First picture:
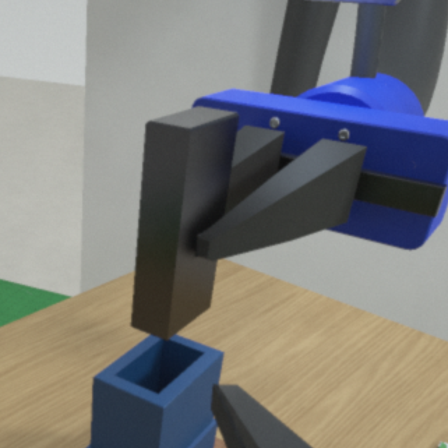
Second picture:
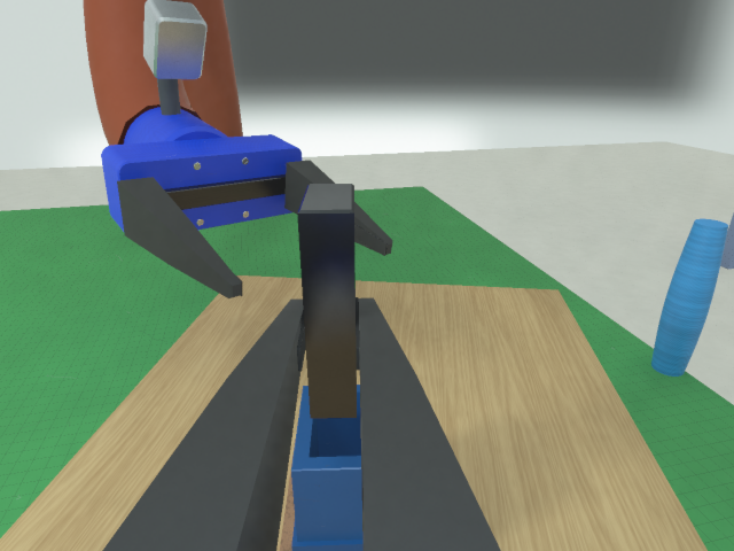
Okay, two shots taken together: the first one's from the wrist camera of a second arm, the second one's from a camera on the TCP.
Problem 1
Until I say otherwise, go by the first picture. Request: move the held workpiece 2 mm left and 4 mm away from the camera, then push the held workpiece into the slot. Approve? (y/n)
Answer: No. That move goes the wrong way. Move the held workpiece 2 mm left and 4 mm toward the camera. Then push it straight in.
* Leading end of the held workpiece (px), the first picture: (171, 318)
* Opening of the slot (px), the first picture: (161, 363)
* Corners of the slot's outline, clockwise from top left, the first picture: (114, 375), (163, 337), (205, 352), (158, 394)
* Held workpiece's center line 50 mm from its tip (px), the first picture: (185, 193)
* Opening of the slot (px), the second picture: (337, 421)
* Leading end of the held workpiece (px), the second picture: (335, 389)
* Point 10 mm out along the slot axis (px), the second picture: (336, 401)
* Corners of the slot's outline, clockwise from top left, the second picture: (315, 393), (361, 392), (363, 455), (308, 457)
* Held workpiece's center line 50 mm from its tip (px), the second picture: (331, 269)
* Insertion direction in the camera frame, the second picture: [0.00, 0.91, 0.41]
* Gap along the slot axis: 19 mm
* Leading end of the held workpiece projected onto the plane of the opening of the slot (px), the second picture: (336, 429)
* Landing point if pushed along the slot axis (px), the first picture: (166, 359)

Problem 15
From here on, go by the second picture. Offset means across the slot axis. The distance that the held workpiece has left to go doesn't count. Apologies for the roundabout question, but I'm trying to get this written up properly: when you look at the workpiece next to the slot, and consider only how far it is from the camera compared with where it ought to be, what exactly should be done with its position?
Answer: Move it farther from the camera
